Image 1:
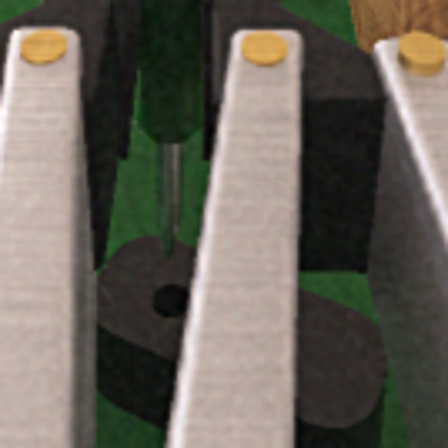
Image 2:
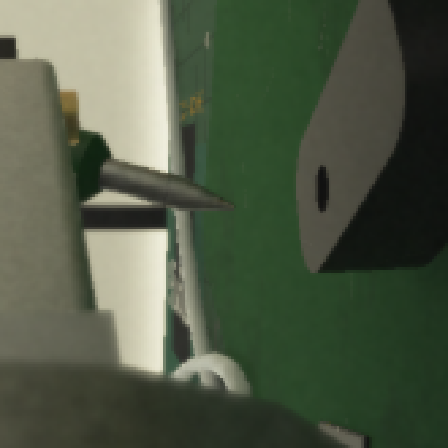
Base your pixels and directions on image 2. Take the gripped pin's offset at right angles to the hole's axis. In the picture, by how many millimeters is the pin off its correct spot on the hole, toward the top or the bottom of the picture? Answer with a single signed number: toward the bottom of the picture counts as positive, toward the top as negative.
+2 mm

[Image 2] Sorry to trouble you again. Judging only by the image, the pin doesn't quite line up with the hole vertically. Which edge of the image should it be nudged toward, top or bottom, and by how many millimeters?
Top, 2 mm

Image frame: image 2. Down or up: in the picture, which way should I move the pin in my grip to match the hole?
up

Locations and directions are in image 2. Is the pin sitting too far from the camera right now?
No

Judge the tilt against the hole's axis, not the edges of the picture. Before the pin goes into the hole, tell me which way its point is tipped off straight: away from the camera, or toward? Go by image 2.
Toward

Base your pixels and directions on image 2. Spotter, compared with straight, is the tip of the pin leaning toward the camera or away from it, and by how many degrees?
Toward the camera, 18.3°

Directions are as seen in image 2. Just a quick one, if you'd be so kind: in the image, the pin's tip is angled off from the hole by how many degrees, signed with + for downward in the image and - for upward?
+15.1°

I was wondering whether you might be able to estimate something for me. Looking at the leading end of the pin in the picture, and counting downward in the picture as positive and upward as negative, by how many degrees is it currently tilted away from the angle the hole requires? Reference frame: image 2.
+15.1°
